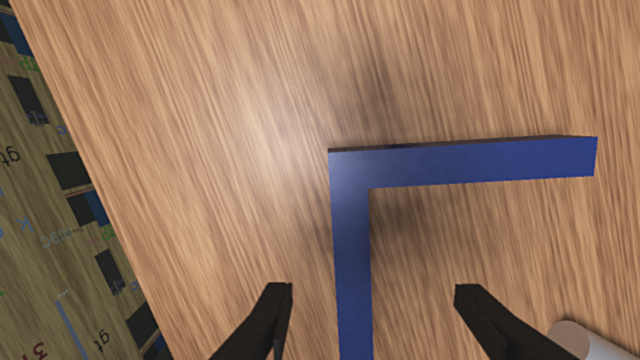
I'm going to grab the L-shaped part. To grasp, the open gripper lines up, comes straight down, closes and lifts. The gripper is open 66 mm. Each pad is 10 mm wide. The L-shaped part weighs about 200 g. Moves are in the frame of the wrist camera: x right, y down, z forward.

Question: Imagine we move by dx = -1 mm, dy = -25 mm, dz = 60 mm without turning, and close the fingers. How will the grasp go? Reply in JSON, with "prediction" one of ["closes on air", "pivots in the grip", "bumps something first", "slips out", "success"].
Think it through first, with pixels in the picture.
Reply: Open fingertips: [299, 215] and [407, 215]
Their height above the table: 37 mm
Way in: clear.
Between the pads: nothing. They close 3 mm short of it.
Answer: {"prediction": "closes on air"}
